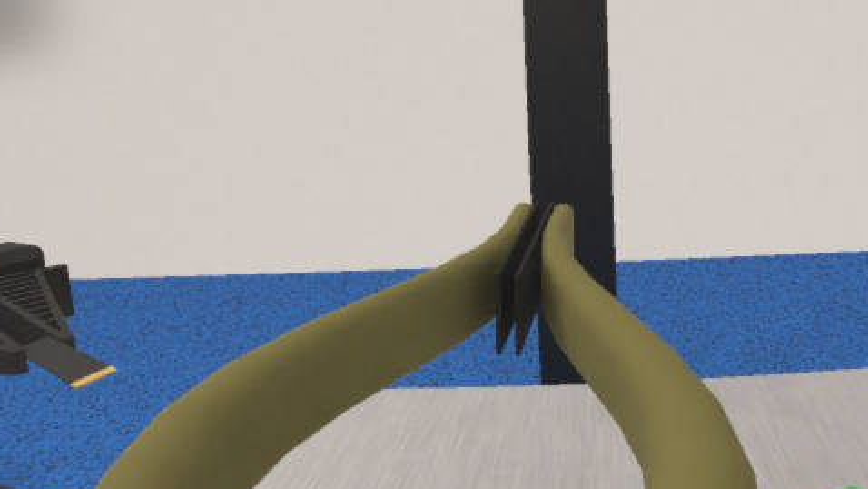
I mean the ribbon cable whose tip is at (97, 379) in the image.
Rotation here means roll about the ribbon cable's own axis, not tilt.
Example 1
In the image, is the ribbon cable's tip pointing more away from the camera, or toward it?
toward

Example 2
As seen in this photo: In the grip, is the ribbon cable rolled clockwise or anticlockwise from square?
anticlockwise
